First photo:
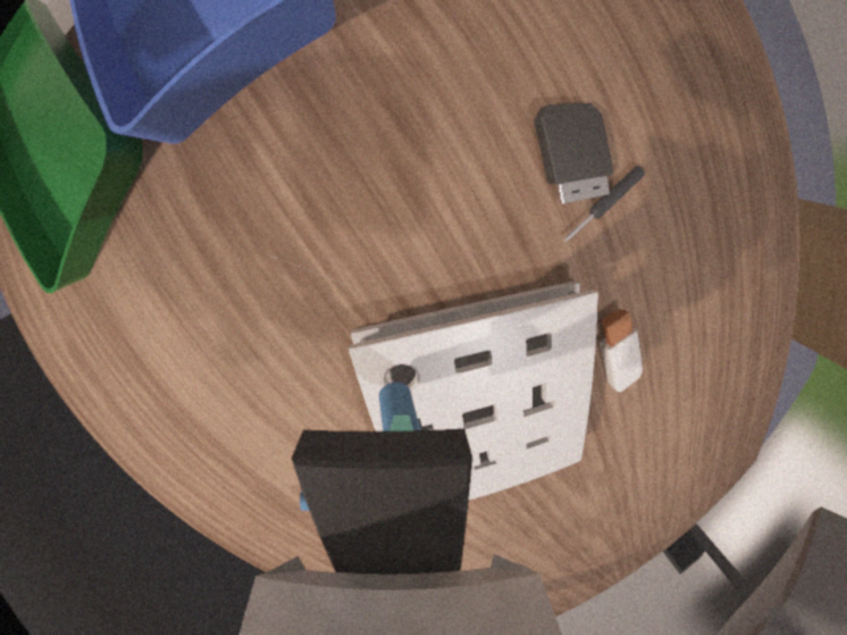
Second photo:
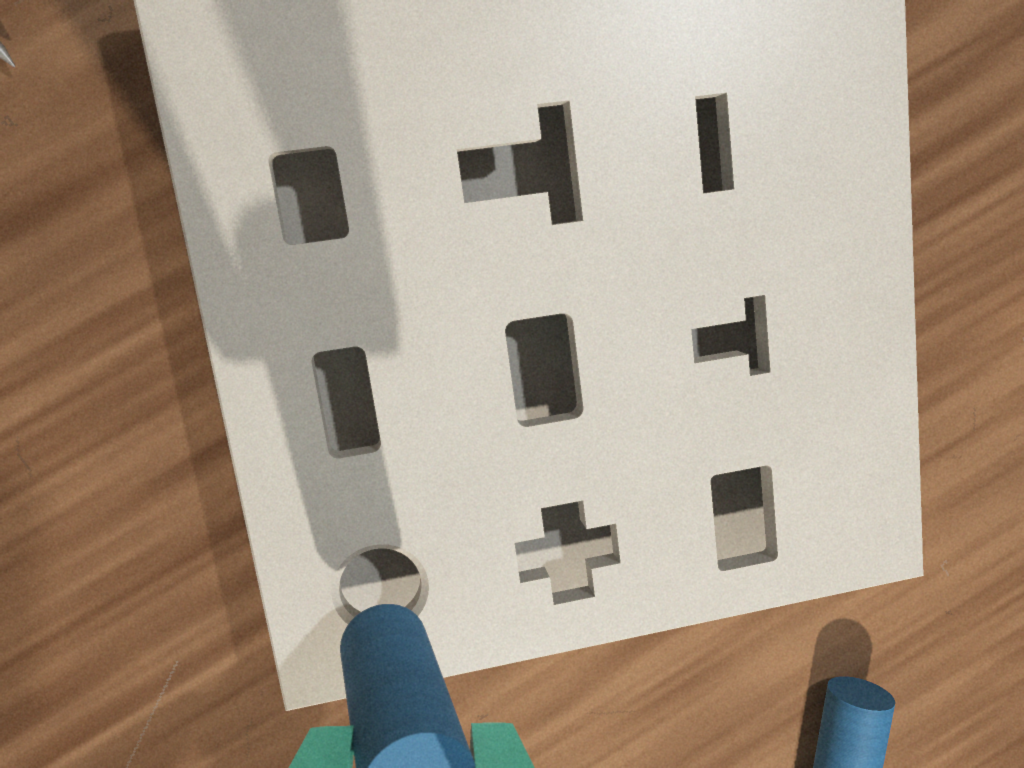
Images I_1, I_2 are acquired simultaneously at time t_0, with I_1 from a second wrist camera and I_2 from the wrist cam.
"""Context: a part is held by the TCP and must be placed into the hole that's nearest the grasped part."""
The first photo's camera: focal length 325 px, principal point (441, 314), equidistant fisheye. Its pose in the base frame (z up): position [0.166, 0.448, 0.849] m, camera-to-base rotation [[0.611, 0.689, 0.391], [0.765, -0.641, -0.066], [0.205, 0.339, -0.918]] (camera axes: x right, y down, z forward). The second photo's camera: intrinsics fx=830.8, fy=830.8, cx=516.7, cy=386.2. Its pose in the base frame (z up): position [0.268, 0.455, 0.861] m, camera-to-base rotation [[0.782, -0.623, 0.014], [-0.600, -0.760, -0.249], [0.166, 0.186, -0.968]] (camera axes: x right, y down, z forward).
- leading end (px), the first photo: (394, 395)
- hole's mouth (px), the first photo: (401, 379)
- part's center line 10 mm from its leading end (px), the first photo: (397, 411)
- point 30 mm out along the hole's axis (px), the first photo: (410, 420)
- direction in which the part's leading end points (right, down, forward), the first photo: [-0.23, -0.43, 0.87]
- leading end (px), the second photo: (384, 644)
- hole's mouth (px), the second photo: (380, 589)
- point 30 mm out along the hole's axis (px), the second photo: (382, 682)
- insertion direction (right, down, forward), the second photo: [-0.17, -0.19, 0.97]
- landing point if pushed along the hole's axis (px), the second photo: (383, 612)
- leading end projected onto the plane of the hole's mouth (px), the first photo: (392, 380)

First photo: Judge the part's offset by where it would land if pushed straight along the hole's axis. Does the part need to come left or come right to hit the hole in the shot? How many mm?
Right, 4.1 mm

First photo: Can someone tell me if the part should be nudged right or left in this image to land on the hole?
It should be nudged right.

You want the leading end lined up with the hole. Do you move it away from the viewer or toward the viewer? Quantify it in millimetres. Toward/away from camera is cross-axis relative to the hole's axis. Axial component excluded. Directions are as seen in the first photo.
0.1 mm toward

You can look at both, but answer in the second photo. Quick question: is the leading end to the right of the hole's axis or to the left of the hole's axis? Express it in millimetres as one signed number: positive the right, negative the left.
0.4

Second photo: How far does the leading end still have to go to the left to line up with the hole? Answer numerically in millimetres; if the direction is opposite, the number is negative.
0.4
